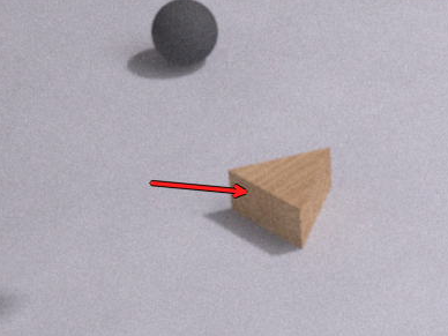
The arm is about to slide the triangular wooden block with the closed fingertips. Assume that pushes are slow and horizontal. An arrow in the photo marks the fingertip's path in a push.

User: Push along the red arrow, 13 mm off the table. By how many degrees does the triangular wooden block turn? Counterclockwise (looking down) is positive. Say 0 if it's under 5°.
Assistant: 0
